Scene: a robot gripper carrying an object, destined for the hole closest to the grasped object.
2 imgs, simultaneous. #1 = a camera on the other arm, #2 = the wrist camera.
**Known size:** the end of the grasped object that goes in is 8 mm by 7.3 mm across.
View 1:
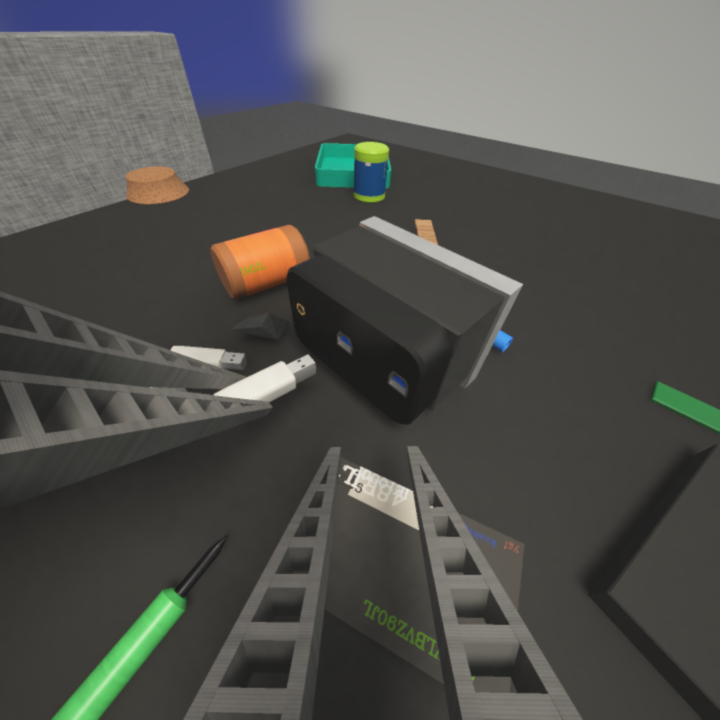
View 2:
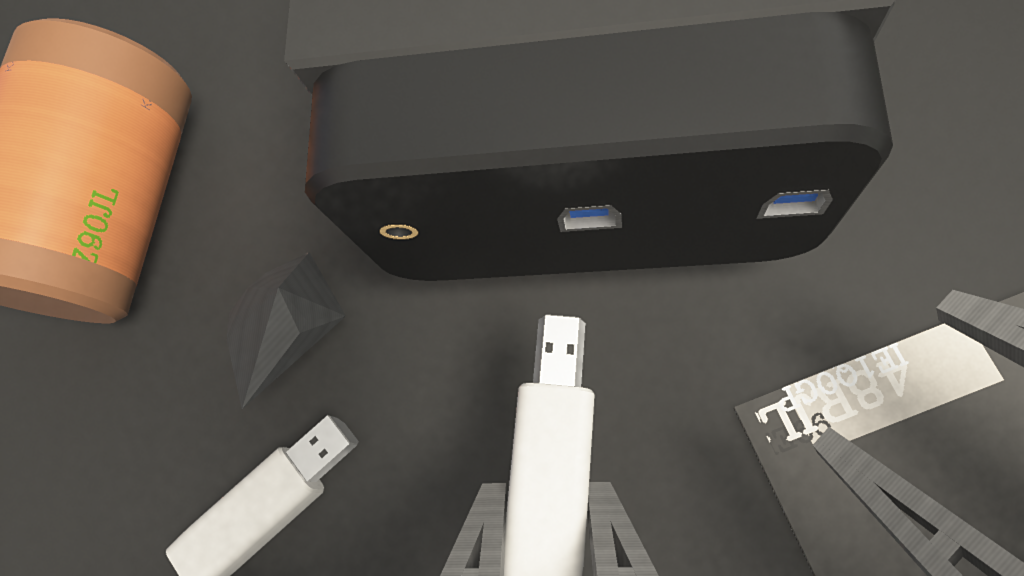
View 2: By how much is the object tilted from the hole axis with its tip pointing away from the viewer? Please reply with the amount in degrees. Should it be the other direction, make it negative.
+2
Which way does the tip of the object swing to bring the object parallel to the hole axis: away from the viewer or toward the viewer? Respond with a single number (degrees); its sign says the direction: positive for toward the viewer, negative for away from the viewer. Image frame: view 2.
+2
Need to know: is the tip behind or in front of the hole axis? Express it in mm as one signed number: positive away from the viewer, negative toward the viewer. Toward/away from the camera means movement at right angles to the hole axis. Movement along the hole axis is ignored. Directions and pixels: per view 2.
+7.5
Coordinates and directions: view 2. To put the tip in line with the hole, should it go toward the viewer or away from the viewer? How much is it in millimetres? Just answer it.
Toward, 7.5 mm
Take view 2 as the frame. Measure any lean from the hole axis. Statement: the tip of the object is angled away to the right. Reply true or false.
true
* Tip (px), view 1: (311, 363)
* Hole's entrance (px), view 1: (344, 342)
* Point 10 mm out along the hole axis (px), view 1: (328, 353)
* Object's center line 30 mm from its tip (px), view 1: (251, 393)
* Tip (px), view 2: (561, 321)
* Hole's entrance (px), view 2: (589, 218)
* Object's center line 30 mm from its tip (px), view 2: (547, 502)
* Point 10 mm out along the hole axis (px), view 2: (592, 275)
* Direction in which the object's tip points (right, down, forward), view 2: [0.10, -0.95, 0.31]
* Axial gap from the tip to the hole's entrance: 15.6 mm
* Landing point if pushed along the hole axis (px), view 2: (559, 236)
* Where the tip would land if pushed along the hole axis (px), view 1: (336, 346)
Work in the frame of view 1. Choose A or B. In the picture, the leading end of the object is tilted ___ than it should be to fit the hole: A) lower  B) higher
A
